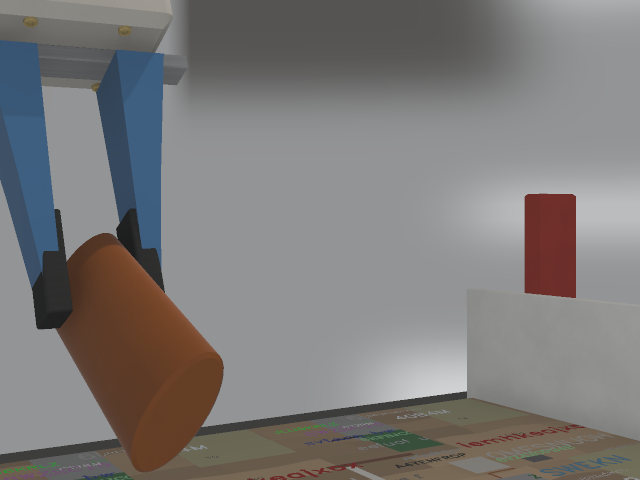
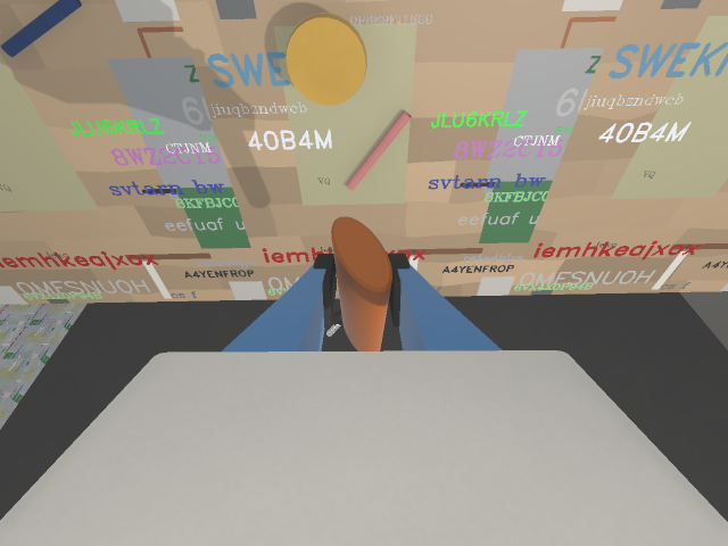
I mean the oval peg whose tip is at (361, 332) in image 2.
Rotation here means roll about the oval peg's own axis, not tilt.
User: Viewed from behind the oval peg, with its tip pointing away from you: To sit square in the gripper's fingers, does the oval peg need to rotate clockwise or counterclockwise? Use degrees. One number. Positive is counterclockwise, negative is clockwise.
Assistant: -29
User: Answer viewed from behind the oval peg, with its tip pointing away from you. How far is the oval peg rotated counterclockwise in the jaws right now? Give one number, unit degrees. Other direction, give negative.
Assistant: +29
